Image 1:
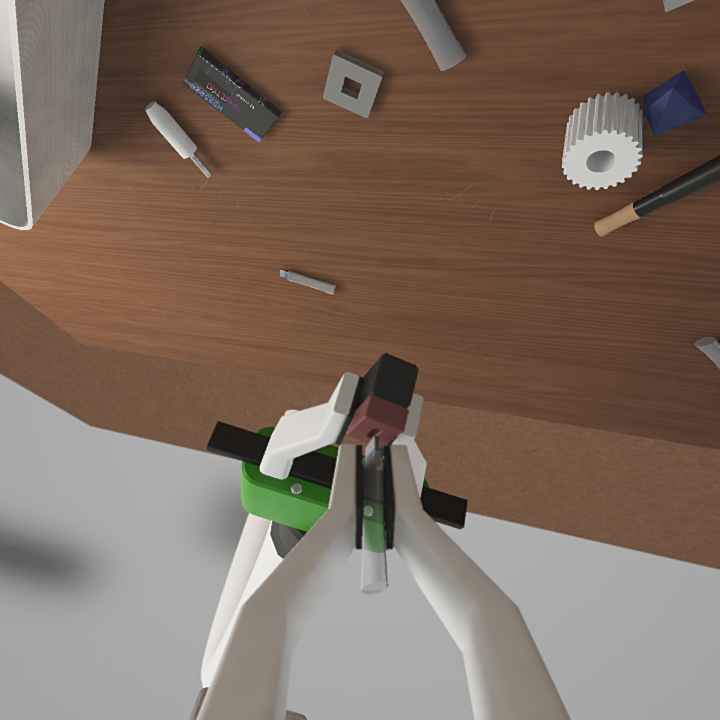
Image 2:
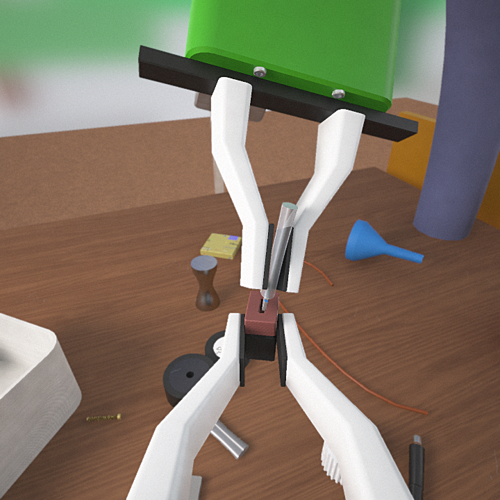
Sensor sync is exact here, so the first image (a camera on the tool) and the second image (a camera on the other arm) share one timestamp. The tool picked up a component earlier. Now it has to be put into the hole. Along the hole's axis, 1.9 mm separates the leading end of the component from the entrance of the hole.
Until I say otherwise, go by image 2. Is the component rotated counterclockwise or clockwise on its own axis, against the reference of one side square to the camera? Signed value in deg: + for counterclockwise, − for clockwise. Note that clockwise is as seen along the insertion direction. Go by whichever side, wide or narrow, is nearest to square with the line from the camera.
4
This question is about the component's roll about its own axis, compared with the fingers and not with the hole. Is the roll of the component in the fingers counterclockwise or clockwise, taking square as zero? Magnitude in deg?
Clockwise, 18°
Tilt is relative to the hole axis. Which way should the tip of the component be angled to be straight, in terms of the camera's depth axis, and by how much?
Away from the camera, 13°
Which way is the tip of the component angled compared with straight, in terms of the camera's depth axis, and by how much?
Toward the camera, 13°
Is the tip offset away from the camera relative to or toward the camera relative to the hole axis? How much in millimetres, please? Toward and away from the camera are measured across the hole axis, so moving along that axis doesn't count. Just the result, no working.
Toward, 2.7 mm
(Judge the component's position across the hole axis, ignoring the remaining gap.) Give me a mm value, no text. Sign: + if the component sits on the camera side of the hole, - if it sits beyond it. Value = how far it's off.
2.7
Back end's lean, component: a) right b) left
a
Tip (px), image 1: (372, 442)
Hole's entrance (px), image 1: (373, 433)
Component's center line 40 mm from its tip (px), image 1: (374, 574)
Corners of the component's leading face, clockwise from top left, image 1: (374, 435), (379, 436), (370, 448), (365, 448)
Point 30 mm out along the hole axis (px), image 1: (347, 529)
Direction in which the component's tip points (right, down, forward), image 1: [0.00, -0.78, 0.63]
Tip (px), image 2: (264, 306)
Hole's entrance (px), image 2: (262, 305)
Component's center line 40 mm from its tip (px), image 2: (287, 214)
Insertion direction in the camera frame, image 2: [0.01, 0.86, 0.51]
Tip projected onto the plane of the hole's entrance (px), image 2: (264, 309)
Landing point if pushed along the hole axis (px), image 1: (373, 436)
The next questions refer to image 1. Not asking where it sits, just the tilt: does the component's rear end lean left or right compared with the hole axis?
Right
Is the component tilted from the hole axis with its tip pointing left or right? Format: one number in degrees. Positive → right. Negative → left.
-14
